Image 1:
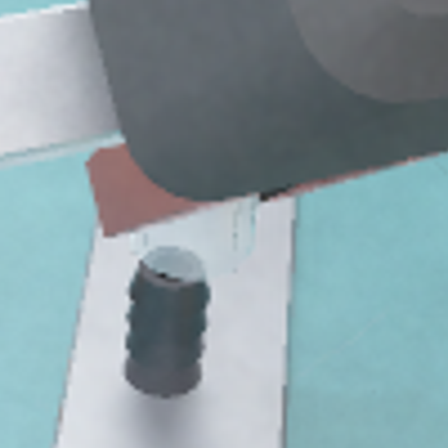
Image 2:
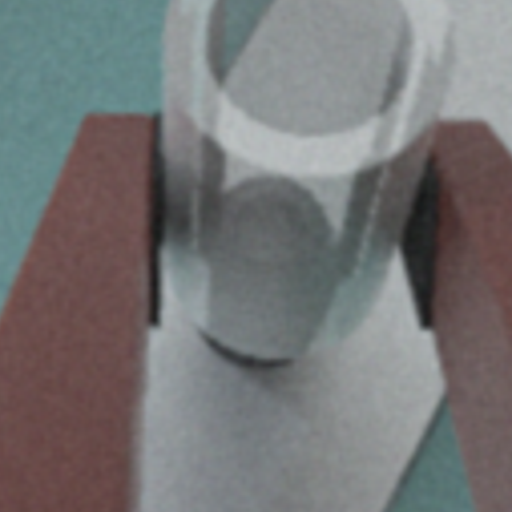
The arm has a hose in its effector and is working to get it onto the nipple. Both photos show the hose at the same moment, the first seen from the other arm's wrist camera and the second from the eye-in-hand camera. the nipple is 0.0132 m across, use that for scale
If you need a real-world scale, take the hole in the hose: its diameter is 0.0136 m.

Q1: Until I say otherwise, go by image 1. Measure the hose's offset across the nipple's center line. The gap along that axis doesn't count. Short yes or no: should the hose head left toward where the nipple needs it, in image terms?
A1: Yes
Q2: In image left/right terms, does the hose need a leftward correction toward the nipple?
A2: Yes
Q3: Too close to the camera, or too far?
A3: Too close.
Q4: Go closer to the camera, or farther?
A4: Farther.
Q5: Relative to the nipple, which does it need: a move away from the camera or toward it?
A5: away
